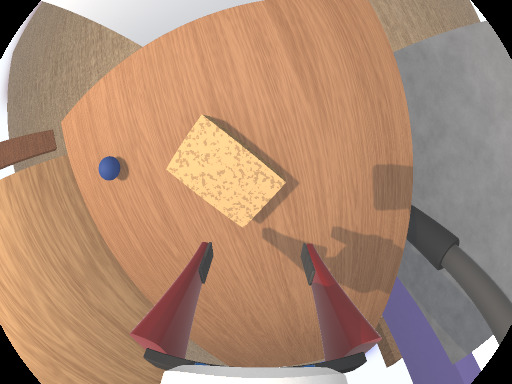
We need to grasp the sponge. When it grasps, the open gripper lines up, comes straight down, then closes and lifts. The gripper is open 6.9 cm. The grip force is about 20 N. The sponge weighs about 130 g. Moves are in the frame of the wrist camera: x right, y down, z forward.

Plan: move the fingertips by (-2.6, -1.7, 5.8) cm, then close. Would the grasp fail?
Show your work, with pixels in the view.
Open fingertips: (202, 216) and (265, 218)
Their height above the table: 1.2 cm
Way in: clear.
The fingers overlap it by 1.5 cm from their tips.
They meet a corner or a slope.
That's too steep for friction to hold.
Answer: Yes

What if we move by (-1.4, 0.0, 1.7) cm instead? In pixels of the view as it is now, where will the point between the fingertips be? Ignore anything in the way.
(240, 244)

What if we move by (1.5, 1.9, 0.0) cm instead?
(276, 271)

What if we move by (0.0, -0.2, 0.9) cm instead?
(257, 244)

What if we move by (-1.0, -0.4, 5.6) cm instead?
(247, 230)
